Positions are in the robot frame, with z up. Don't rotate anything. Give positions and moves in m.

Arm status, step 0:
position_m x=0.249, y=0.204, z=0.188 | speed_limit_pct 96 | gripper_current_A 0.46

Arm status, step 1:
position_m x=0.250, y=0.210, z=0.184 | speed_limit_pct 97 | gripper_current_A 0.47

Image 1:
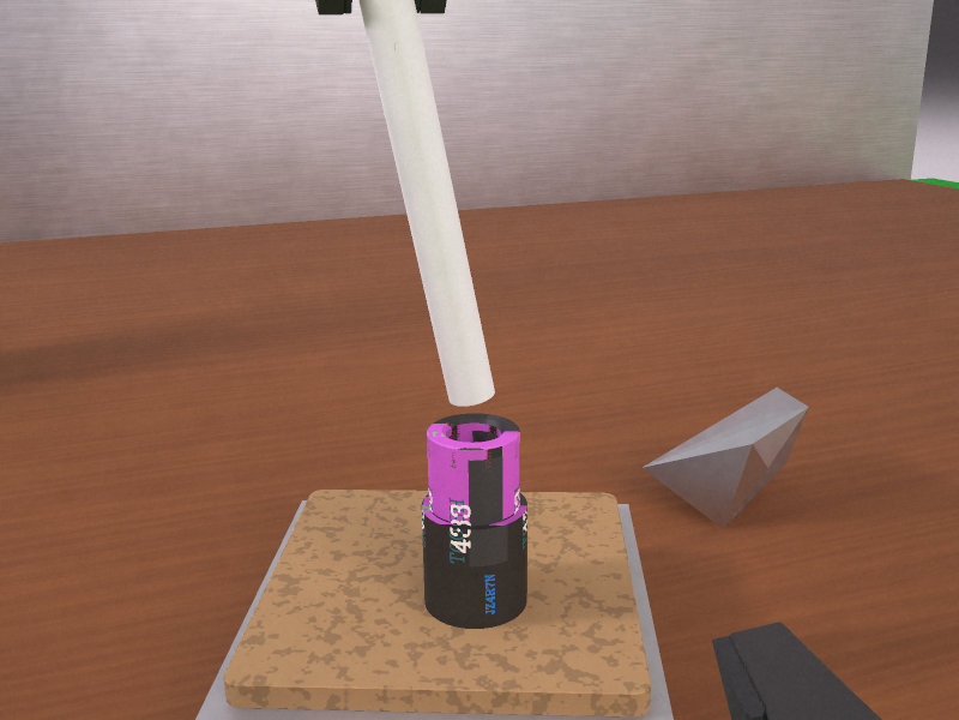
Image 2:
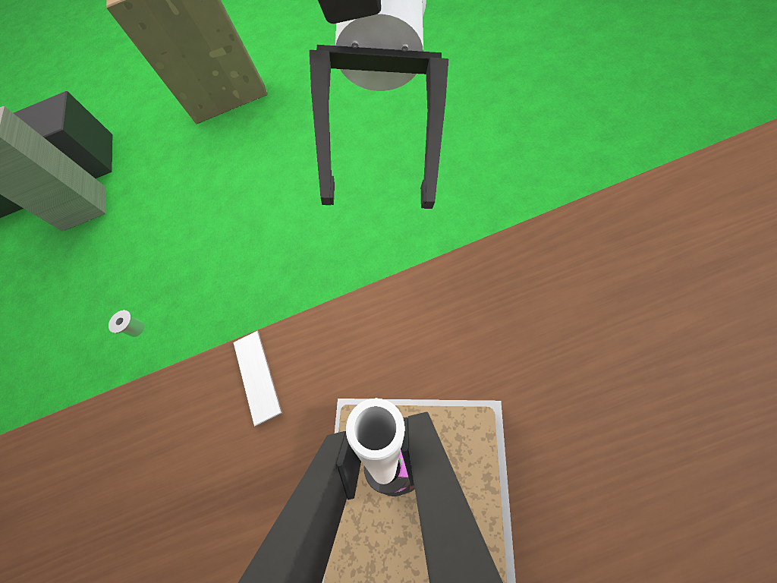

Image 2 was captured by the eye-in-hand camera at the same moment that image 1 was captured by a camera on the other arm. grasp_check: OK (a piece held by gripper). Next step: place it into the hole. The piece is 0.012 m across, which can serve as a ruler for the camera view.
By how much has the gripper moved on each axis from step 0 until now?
x=0.001, y=0.006, z=-0.004
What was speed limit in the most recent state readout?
97%
